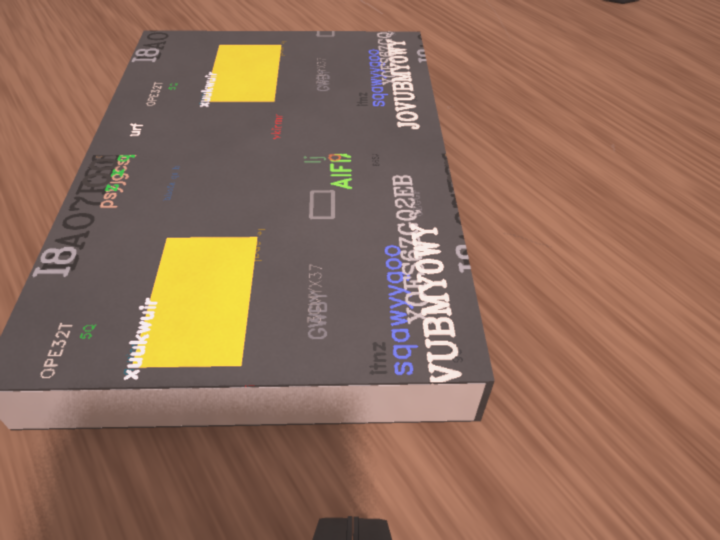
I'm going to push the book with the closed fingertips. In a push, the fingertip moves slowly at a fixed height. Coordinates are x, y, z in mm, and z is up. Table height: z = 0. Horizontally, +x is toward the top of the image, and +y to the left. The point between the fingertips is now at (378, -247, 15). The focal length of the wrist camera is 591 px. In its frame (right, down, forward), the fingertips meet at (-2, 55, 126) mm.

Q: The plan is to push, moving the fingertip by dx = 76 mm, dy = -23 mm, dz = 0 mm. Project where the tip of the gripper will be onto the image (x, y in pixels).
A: (431, 268)

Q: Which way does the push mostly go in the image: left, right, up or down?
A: up

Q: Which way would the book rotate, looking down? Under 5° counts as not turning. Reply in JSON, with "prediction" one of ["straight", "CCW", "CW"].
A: {"prediction": "CCW"}
